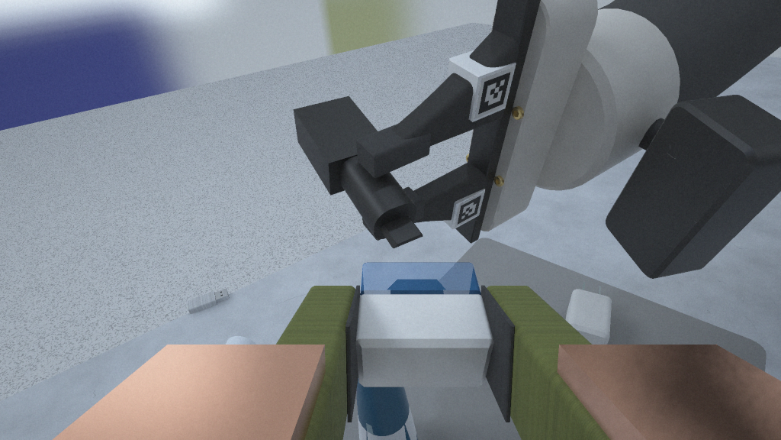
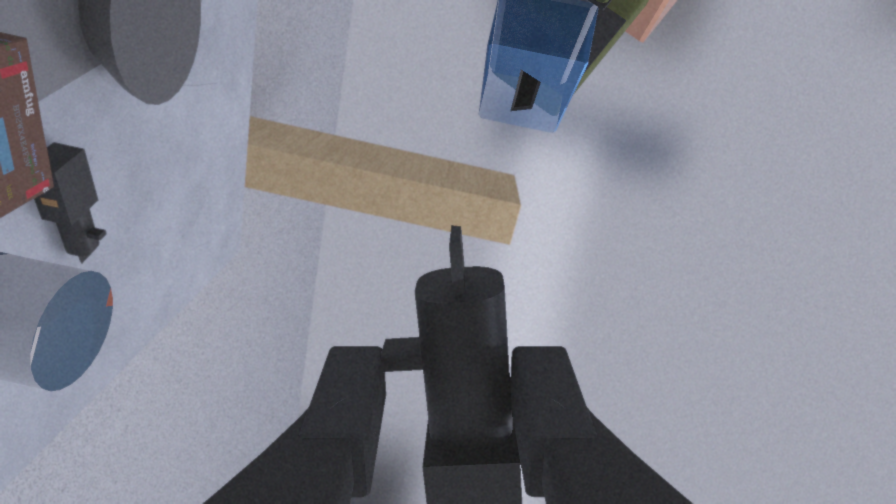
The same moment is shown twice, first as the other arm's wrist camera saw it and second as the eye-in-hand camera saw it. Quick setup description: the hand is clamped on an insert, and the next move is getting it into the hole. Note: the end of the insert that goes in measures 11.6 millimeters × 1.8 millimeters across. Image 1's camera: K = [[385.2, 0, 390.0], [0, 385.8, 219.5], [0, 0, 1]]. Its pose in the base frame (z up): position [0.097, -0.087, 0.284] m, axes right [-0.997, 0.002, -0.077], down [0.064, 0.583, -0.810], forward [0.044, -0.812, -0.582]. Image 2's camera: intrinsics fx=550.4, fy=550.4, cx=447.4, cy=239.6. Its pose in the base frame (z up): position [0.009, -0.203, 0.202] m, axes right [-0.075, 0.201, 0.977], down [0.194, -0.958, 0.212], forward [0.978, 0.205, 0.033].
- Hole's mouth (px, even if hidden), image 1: [416, 284]
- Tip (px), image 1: [409, 240]
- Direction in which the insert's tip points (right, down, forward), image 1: [0.49, 0.69, -0.53]
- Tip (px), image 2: [455, 233]
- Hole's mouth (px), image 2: [525, 94]
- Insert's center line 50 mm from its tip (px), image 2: [476, 484]
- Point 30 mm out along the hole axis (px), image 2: [489, 261]
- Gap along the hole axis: 26.6 mm
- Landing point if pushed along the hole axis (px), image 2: [488, 88]
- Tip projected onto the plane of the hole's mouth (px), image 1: [413, 302]
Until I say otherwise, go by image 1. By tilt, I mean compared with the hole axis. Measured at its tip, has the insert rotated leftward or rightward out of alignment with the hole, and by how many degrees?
Rightward, 27°
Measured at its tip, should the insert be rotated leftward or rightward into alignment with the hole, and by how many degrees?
Leftward, 27°
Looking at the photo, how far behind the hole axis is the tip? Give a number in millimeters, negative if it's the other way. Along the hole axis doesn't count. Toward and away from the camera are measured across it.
+6.4
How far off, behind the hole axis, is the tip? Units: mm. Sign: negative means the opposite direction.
+6.4
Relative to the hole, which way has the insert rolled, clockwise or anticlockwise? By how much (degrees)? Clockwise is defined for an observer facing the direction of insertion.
0°
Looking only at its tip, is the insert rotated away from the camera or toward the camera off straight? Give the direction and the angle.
Away from the camera, 21°
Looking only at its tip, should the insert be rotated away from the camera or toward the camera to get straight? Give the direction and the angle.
Toward the camera, 21°
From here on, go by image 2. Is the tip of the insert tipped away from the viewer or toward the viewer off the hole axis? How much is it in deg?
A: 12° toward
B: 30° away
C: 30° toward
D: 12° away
C
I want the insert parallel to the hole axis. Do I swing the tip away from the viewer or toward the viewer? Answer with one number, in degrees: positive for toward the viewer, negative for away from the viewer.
-30
